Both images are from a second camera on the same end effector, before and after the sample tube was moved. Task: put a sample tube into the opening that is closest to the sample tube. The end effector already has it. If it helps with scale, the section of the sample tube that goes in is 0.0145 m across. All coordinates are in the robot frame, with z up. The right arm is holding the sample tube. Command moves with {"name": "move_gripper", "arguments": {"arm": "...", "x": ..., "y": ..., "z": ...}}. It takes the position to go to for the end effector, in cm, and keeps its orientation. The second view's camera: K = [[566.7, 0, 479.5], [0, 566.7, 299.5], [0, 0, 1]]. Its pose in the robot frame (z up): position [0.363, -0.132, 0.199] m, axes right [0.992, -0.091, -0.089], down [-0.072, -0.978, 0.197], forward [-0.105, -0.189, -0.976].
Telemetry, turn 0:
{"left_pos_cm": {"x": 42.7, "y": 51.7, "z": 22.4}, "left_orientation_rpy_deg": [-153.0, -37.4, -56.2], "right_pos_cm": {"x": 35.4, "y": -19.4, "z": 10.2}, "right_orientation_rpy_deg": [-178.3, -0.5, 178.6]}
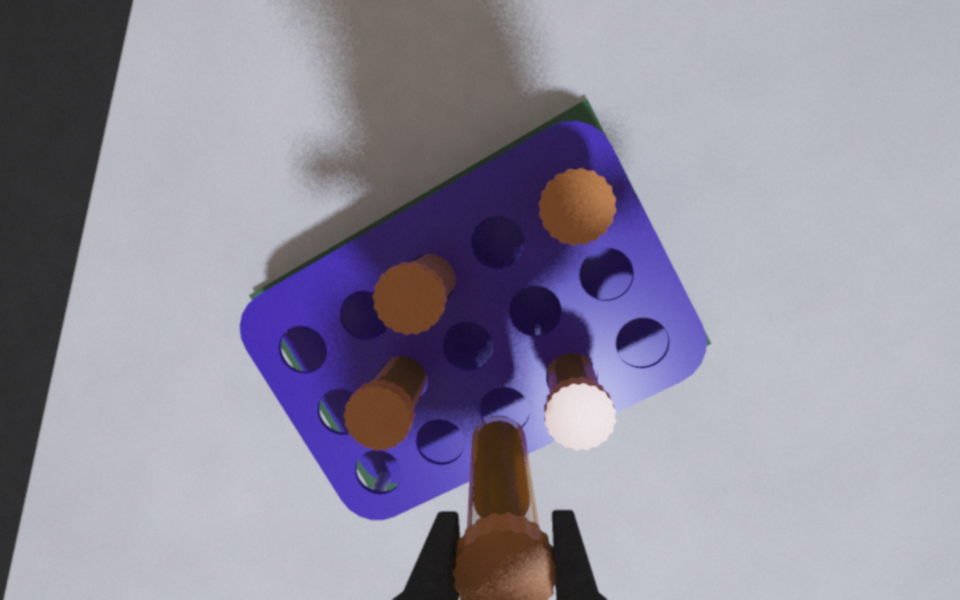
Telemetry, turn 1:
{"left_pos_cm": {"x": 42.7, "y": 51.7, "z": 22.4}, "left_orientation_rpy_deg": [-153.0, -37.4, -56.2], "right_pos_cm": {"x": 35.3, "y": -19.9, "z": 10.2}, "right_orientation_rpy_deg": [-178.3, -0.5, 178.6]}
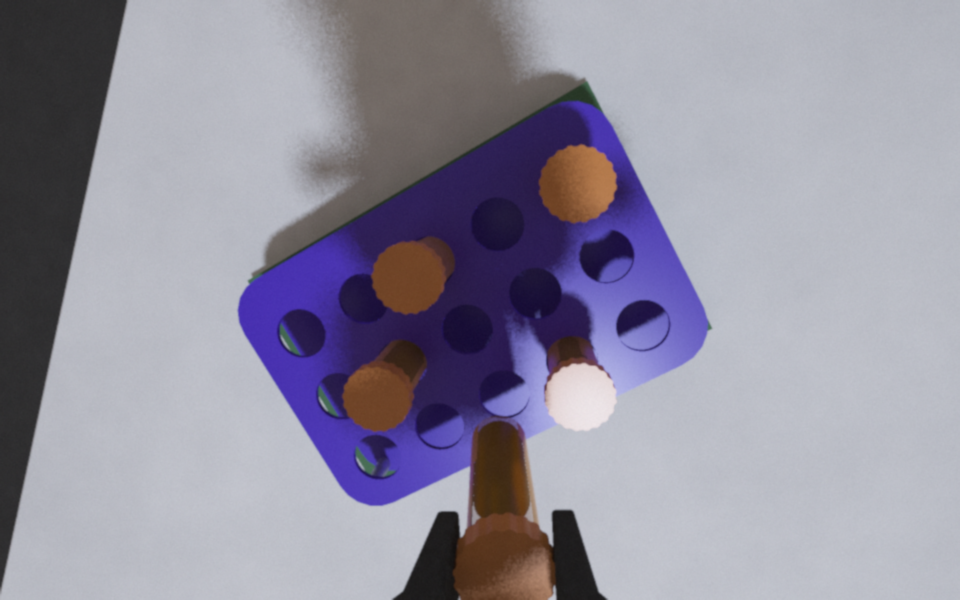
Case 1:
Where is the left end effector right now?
{"x": 42.7, "y": 51.7, "z": 22.4}
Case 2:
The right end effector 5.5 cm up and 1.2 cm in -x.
{"name": "move_gripper", "arguments": {"arm": "right", "x": 34.1, "y": -19.9, "z": 15.7}}
